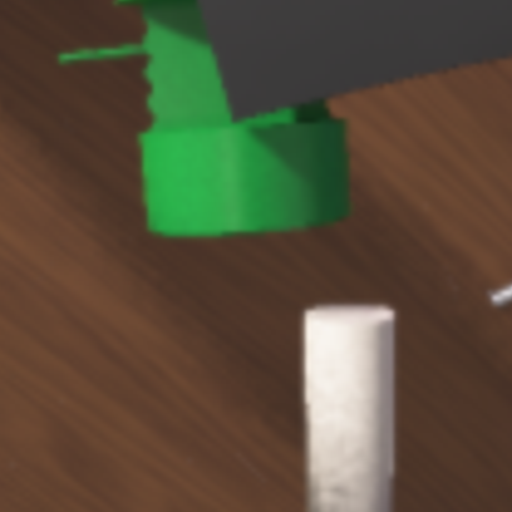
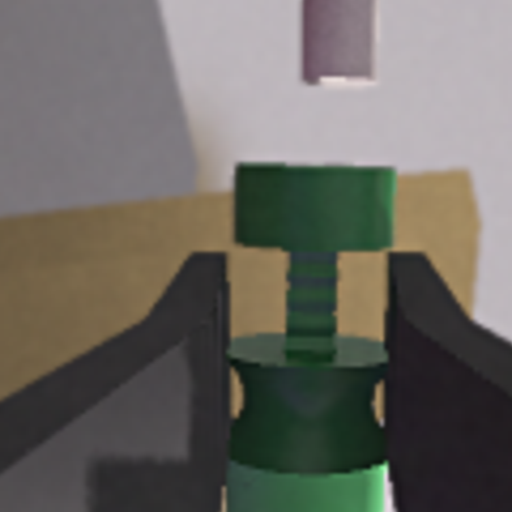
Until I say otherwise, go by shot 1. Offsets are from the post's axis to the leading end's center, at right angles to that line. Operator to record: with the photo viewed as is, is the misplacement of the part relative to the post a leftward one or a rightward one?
Leftward
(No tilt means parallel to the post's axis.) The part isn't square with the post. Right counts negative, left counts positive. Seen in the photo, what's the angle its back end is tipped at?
2.7°
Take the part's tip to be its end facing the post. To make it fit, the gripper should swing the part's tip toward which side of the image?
Left
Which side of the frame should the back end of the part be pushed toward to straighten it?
Right
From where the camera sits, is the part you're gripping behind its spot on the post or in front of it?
Behind
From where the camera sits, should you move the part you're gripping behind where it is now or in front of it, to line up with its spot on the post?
In front
